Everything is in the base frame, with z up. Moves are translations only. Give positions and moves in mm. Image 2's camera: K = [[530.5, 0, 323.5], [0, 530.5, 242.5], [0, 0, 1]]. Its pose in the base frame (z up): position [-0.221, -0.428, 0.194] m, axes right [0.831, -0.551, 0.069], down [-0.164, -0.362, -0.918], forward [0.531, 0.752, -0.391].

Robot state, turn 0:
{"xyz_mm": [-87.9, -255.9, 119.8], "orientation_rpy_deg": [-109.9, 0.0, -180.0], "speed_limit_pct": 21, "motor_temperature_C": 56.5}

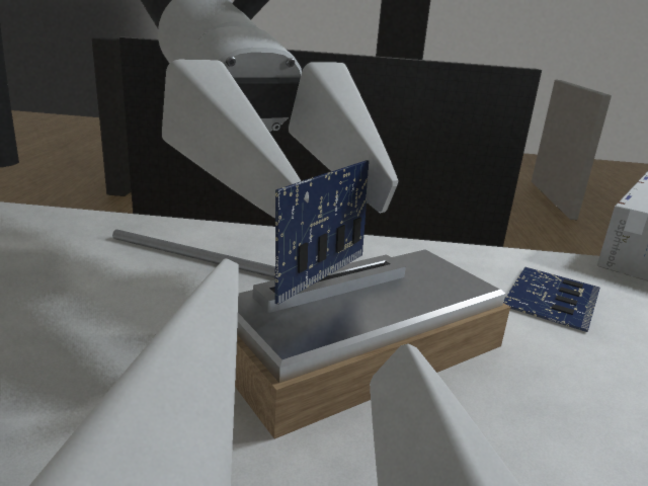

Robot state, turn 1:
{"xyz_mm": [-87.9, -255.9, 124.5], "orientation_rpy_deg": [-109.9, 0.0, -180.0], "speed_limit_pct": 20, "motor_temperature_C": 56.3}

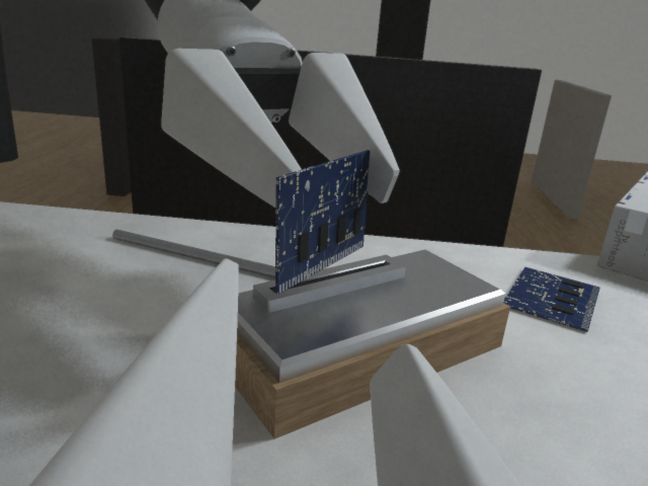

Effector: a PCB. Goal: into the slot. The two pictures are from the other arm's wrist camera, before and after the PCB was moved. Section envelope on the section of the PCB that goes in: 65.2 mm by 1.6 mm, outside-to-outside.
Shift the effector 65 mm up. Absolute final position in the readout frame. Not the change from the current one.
[-87.9, -255.9, 189.5]
